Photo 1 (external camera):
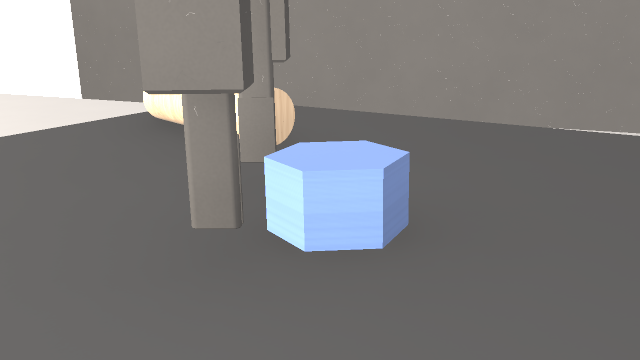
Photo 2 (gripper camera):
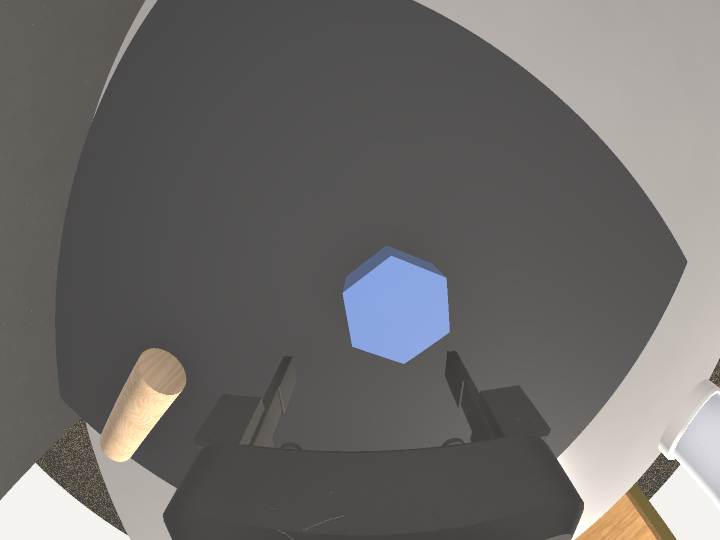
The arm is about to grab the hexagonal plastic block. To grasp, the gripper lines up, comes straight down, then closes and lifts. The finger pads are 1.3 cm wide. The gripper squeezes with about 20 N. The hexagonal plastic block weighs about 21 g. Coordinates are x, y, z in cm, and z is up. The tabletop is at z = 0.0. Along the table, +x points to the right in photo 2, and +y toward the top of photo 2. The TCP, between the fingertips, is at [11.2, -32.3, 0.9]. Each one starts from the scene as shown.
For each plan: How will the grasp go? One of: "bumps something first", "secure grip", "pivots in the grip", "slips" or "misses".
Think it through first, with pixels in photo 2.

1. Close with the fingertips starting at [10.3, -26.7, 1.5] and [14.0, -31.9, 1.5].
Open fingertips: [345, 233] and [440, 365]
Their height above the table: 1.5 cm
Way in: clear.
The fingers overlap it by 0.7 cm from their tips.
Width at the pads: 3.5 cm
Once gripped, the pads press on it head-on.
Weight: about 21 g
Center of mass: [395, 303], 0.1 cm horizontally from the middle of where it's gripped
The pads can hold that.
Answer: secure grip

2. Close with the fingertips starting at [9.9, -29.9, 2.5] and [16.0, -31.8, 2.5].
Open fingertips: [333, 332] and [495, 372]
Their height above the table: 2.5 cm
Way in: clear.
Between the pads: nothing. They close 0.3 cm short of it.
Answer: misses
